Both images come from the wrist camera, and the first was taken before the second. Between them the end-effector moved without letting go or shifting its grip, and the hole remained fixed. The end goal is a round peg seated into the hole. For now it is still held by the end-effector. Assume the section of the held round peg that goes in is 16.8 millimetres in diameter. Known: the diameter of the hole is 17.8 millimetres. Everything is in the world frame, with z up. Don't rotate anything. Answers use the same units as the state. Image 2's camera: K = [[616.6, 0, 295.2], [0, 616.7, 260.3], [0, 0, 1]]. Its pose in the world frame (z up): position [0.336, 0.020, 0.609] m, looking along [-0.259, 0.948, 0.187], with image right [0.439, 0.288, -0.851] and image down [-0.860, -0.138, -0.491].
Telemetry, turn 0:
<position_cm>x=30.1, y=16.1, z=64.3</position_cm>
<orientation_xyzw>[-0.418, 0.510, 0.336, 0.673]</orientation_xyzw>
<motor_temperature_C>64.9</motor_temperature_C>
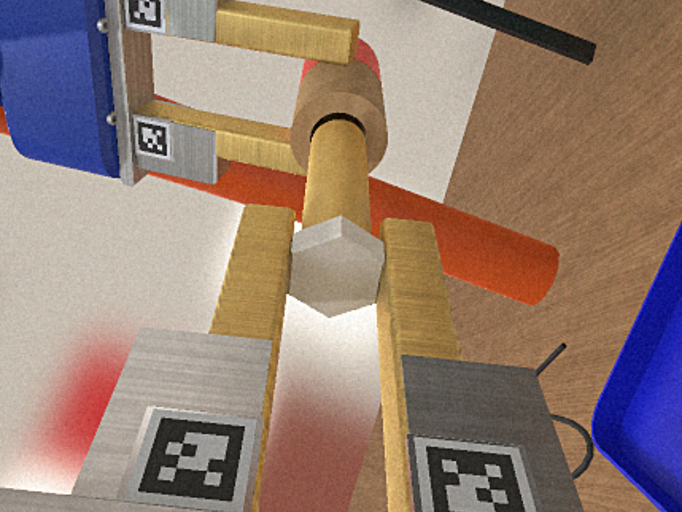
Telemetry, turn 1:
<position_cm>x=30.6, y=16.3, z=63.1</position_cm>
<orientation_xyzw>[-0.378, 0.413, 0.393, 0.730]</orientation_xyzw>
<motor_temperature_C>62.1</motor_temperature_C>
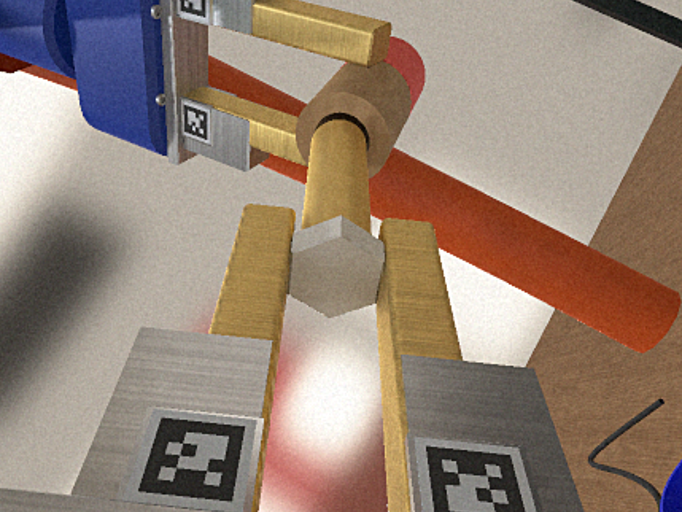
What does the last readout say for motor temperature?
62.1 C

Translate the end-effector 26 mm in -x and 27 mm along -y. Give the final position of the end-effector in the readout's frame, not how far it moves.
x=28.0, y=13.6, z=63.1
